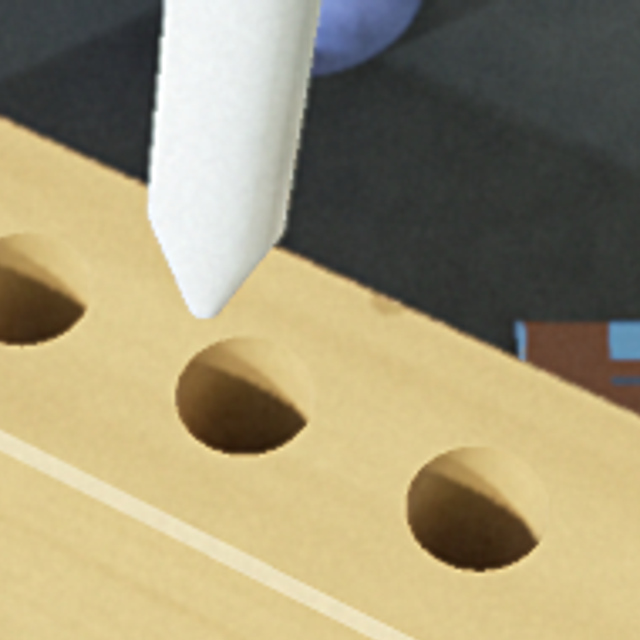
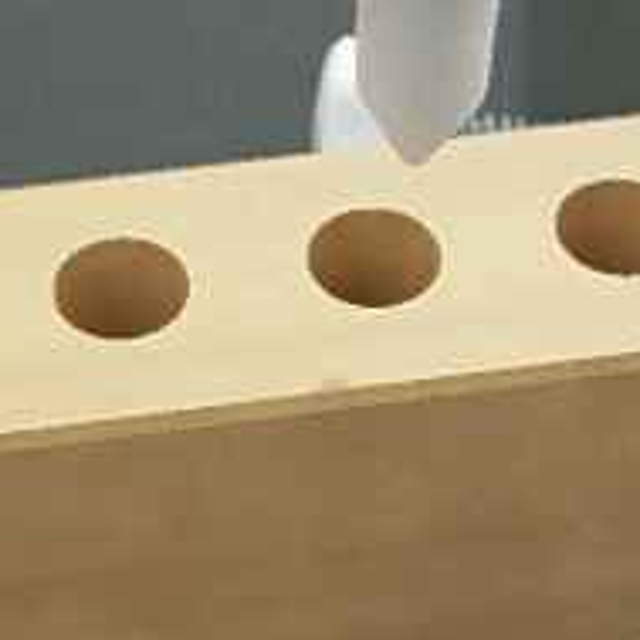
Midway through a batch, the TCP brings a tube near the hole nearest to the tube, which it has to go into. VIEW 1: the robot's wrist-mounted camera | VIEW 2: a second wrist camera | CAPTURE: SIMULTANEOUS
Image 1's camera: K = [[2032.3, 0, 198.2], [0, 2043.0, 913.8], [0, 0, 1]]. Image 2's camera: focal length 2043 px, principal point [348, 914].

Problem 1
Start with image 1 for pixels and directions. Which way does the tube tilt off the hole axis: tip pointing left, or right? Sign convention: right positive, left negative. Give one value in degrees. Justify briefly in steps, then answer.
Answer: Tip at [205, 306]
20 mm back along its center line: [238, 49]
If it were straight, that would be at [195, 87]
The difference has a component of 44.1 px right
At about 17.17 px/mm, that's 44.1 / 17.17 = 2.6 mm
Its rear end leans asin(2.6 / 20) = 7° that way, so its tip points left
Answer: -7

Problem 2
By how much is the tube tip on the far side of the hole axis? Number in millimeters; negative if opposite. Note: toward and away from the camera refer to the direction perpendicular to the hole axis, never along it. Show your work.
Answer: Image 1: tip at [205, 306], hole at [245, 395]
Image 2: tip at [414, 153], hole at [374, 257]
Let g be the gap along the axis, d the offset away from image 1's camera, and s the offset to the right in image 1
s ≈ -2.6 mm
In image 1 it looks 5.8 mm out along the axis: 0.57 g + 0.82 d + 0.01 s = 5.8
In image 2 it looks 7.0 mm out along the axis: 0.71 g - 0.5 d - 0.49 s = 7.0
Solving: g = 8.8 mm, d = 1.0 mm
Answer: 1.0

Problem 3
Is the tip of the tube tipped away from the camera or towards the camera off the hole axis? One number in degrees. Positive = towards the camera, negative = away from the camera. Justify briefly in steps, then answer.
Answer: If it were straight, the tube would be seen about 37° from end-on
It's seen about 46° from end-on
Its rear end leans 46 - 37 = 9° away from the camera, so its tip points towards the camera
Answer: 9
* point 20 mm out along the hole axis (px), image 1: [241, 203]
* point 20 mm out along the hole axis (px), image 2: [382, 24]
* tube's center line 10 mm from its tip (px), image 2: [422, 55]
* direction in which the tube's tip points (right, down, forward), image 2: [-0.02, 0.28, 0.96]
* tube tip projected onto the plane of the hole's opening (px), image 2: [409, 248]
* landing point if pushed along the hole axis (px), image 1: [208, 384]
